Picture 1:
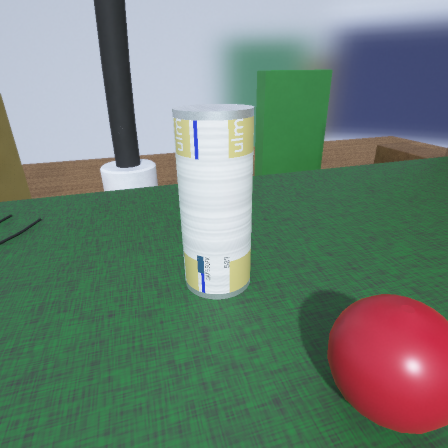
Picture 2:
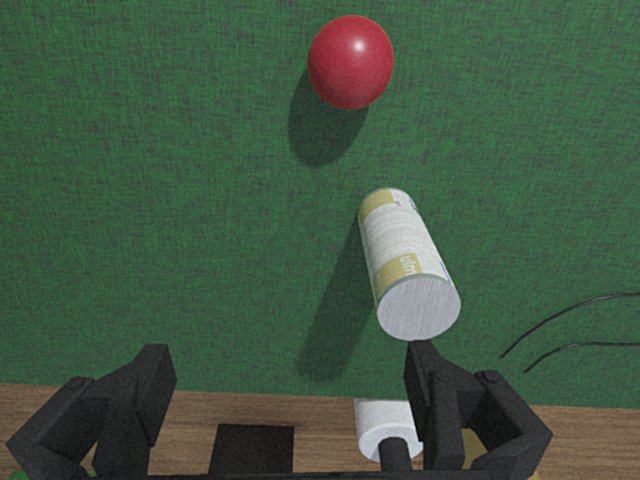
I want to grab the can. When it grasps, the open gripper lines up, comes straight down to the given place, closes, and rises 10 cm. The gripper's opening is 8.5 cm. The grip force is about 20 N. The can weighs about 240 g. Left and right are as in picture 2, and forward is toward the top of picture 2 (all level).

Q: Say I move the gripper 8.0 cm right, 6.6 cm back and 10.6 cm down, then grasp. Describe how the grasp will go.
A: It's held firmly, and lifts cleanly.

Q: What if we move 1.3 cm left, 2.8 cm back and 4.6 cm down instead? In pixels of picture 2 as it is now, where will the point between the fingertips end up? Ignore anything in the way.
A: (271, 327)

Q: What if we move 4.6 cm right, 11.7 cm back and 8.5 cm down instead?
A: (367, 381)

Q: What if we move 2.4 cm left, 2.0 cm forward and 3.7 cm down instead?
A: (234, 258)

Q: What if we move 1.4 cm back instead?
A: (290, 385)
